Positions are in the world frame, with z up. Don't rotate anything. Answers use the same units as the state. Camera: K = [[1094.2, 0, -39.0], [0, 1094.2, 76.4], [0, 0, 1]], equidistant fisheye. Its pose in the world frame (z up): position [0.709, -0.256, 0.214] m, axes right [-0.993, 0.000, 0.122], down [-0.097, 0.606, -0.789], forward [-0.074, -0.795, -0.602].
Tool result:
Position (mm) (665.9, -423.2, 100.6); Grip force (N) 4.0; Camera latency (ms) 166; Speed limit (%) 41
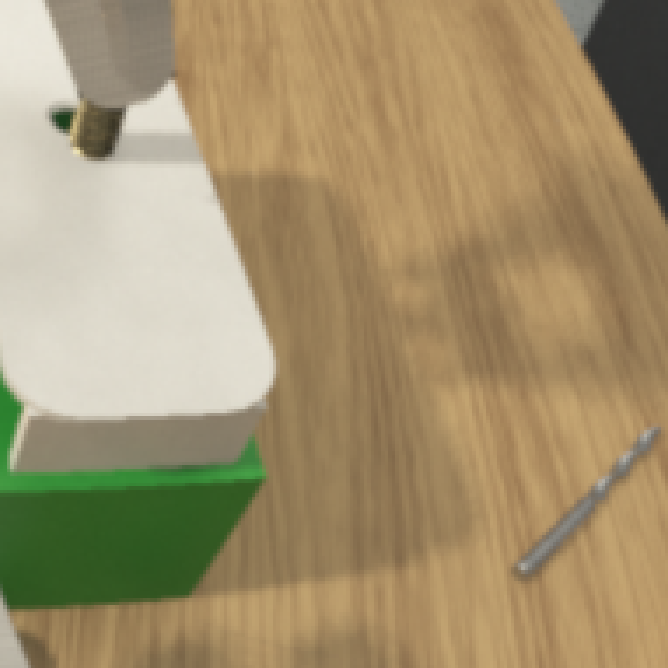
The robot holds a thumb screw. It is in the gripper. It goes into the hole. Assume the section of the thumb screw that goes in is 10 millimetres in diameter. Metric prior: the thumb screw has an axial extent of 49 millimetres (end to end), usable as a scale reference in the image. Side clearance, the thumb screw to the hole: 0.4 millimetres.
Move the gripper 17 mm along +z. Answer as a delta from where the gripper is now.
(0.0, 0.0, 17.0)
